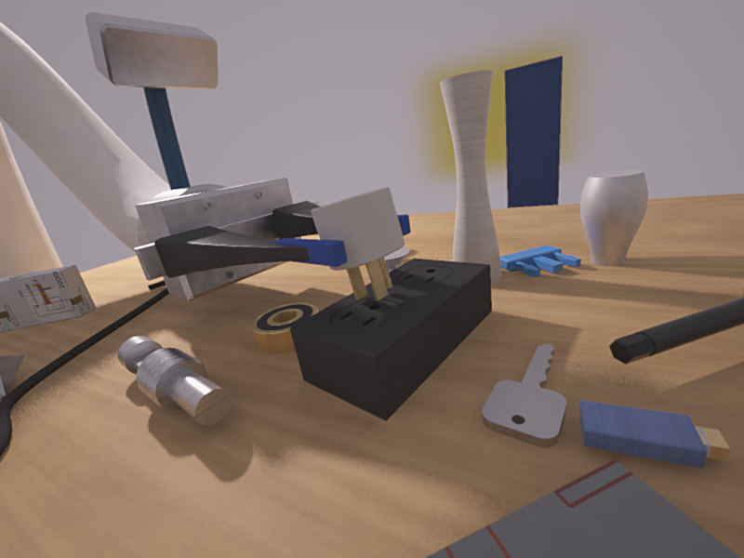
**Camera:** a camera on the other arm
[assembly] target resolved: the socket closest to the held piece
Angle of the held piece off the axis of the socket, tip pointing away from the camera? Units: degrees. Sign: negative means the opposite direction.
-7

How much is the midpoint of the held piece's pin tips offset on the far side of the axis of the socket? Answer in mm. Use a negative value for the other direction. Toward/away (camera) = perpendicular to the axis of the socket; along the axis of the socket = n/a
12.3

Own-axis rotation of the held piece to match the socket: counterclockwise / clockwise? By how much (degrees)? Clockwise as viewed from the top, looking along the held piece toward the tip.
counterclockwise, 1°

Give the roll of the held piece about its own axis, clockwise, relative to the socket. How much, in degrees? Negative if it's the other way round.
1

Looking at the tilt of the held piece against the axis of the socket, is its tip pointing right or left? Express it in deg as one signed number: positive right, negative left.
7

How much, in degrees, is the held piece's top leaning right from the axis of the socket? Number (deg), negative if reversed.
-7

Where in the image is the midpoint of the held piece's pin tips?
[379, 293]

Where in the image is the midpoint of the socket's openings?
[366, 312]

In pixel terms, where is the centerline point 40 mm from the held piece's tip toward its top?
[353, 206]

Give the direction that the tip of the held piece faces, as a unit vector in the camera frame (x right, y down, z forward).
[0.29, 0.93, 0.23]

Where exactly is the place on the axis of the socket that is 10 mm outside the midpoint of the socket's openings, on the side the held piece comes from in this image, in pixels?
[362, 290]

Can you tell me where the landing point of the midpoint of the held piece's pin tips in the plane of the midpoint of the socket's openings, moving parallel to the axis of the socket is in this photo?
[380, 298]
